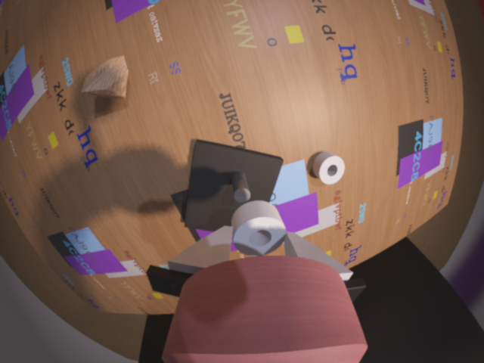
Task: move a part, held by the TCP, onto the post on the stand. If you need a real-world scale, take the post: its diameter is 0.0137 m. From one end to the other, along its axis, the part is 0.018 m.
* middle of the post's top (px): (242, 195)
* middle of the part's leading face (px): (255, 220)
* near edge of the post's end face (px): (240, 188)
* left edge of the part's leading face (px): (232, 226)
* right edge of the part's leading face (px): (278, 214)
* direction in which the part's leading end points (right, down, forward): [-0.11, -0.44, 0.89]
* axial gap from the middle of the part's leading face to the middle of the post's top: 32.5 mm
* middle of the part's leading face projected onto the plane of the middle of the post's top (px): (249, 197)
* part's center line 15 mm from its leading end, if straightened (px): (259, 234)
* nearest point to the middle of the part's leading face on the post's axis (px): (246, 218)

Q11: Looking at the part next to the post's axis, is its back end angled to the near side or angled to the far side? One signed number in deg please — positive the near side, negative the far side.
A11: -2

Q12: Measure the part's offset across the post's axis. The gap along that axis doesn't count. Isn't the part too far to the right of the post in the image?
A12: Yes

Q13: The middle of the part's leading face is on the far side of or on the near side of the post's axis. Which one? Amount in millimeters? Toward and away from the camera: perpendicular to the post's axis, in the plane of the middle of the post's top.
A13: far side, 3.6 mm

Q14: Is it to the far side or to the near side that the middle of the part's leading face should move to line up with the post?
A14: near side
